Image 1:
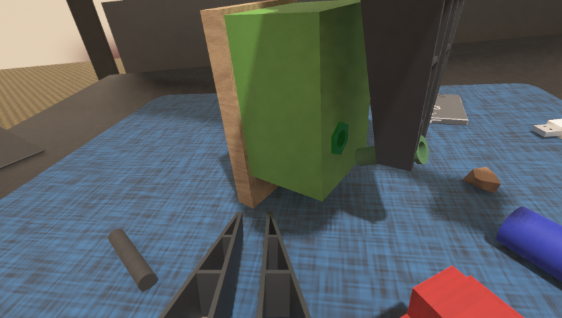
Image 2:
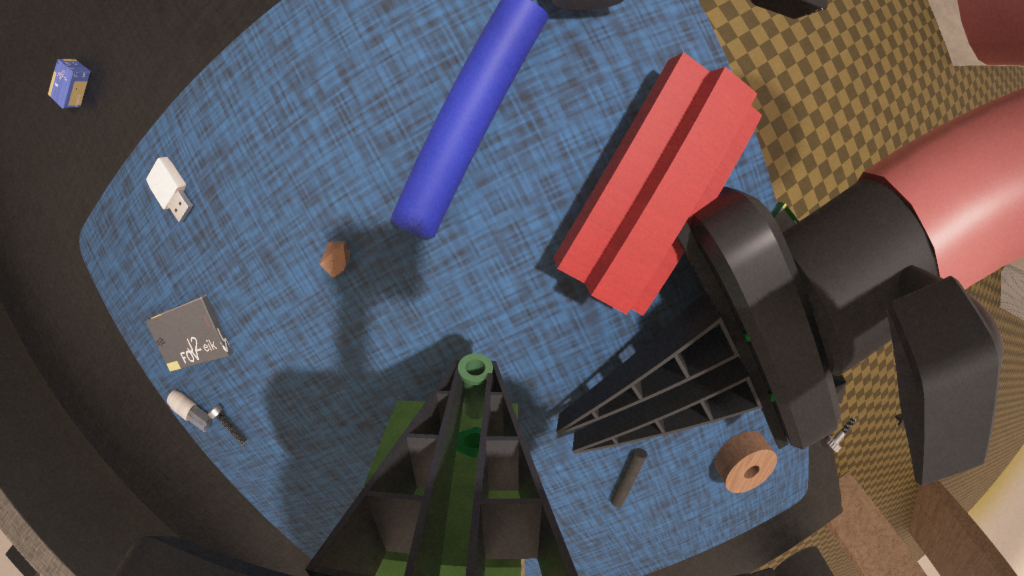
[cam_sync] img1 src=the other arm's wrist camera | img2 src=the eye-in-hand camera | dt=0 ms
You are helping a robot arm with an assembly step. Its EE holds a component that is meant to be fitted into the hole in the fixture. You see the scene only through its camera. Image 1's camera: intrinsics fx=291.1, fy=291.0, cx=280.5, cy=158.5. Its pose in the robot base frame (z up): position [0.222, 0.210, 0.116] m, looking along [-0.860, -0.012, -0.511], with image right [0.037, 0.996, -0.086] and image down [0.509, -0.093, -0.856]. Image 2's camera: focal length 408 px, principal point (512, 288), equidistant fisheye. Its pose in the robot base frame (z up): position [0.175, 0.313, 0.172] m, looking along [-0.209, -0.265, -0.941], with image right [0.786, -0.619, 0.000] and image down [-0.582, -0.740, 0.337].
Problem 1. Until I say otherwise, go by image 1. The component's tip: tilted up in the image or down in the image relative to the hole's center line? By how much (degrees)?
down, 18 deg

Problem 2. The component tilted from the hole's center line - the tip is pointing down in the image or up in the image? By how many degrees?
down, 18 deg

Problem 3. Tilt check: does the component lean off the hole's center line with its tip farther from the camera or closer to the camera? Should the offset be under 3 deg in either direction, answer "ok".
farther

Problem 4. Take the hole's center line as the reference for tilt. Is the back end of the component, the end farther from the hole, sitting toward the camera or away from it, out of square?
Toward the camera

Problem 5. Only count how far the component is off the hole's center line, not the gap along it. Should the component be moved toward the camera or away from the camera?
toward the camera

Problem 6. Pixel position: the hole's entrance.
(341, 138)

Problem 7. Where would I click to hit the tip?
(360, 156)

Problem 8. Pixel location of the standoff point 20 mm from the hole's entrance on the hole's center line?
(382, 148)

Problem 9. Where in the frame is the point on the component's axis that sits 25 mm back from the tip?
(412, 150)

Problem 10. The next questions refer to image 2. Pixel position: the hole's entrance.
(475, 440)

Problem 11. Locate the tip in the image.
(475, 409)

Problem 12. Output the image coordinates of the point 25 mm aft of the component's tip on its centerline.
(475, 374)

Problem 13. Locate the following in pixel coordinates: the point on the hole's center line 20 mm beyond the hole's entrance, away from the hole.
(472, 399)

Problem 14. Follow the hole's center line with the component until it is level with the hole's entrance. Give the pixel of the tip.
(476, 428)

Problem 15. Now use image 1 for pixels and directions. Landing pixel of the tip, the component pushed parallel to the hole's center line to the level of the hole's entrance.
(341, 152)

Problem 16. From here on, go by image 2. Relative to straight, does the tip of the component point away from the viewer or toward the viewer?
away

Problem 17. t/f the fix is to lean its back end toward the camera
false

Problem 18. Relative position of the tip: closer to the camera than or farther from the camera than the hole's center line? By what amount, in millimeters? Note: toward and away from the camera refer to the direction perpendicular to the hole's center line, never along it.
farther, 7 mm

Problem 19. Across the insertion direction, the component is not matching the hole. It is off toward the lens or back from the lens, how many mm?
Back from the lens, 7 mm.

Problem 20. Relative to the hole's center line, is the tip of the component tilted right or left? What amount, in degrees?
left, 1 deg

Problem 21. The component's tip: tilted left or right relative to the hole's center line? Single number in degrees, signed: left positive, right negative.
+1
